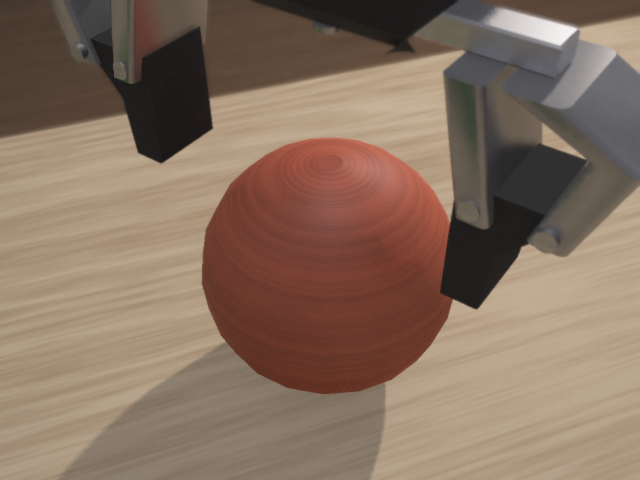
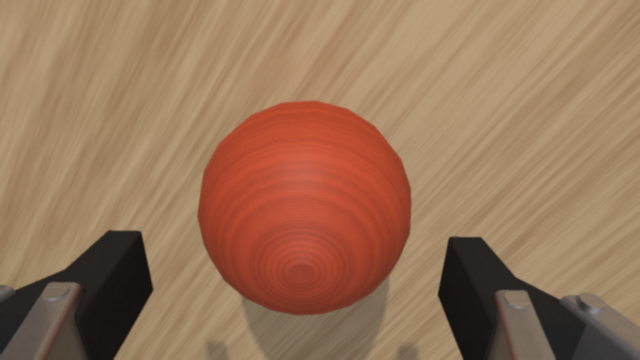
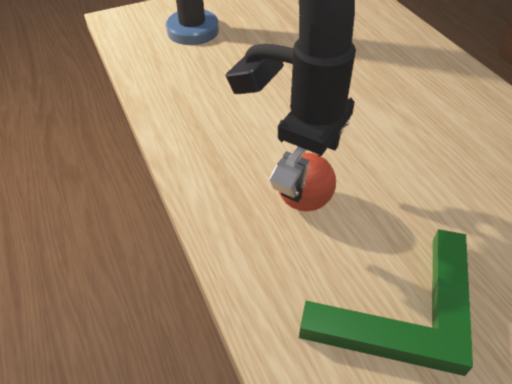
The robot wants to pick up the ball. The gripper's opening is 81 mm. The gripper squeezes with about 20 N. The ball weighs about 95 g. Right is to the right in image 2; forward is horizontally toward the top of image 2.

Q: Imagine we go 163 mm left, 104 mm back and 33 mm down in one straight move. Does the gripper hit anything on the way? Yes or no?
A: Yes
